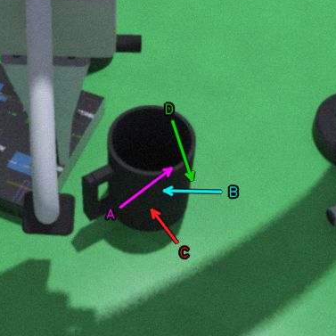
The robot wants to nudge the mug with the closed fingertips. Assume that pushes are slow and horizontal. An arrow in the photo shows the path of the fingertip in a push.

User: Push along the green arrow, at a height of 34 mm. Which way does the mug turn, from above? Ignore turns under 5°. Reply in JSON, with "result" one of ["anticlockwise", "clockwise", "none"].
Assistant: {"result": "clockwise"}
